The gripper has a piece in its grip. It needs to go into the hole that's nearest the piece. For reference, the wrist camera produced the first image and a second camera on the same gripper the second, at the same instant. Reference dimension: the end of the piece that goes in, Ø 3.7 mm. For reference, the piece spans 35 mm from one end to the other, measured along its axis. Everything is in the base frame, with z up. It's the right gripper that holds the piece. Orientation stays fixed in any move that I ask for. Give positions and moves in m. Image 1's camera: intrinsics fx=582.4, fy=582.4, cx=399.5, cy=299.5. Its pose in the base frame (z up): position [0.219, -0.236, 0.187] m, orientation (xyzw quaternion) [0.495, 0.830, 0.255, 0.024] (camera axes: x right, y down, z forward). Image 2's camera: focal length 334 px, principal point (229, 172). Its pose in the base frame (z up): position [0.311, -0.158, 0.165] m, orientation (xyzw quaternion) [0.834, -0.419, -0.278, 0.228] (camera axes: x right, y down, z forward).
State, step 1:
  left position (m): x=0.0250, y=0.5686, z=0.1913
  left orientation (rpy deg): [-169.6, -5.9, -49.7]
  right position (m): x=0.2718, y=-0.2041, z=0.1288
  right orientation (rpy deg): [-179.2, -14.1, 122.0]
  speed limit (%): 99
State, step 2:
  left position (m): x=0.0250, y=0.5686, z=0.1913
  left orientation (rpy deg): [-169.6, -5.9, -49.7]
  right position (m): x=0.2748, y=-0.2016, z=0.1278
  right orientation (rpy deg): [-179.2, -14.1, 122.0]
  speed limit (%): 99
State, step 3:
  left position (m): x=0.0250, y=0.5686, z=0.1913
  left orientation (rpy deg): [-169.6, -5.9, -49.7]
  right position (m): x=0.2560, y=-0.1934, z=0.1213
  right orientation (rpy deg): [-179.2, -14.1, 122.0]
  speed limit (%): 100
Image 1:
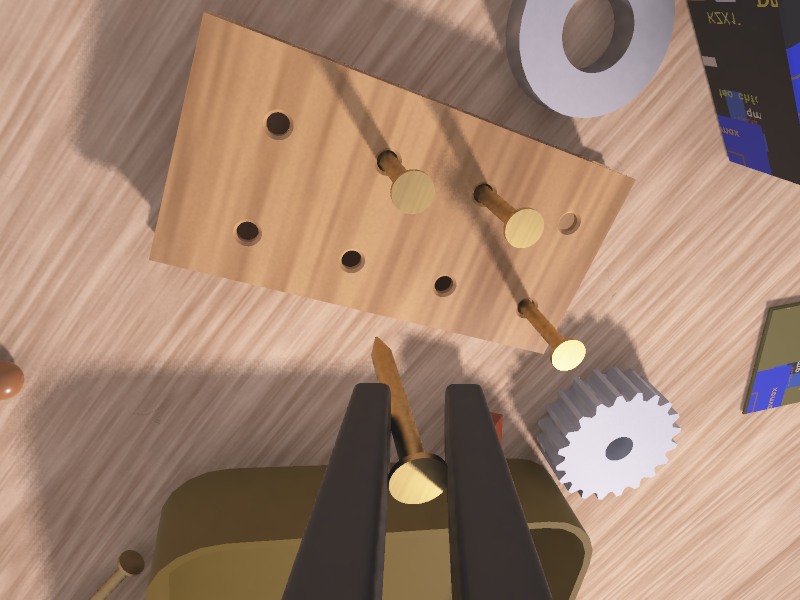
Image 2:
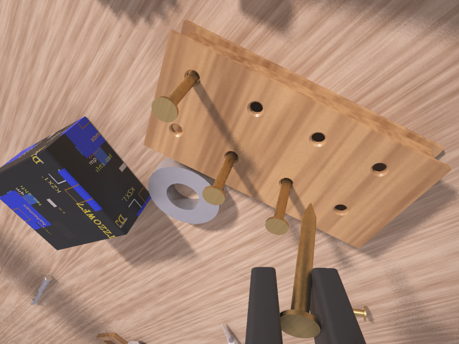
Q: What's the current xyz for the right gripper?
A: x=0.2560, y=-0.1934, z=0.1213
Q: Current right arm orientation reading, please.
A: [-179.2, -14.1, 122.0]
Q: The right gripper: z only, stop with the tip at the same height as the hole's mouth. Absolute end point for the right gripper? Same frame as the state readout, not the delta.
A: x=0.2560, y=-0.1934, z=0.0878
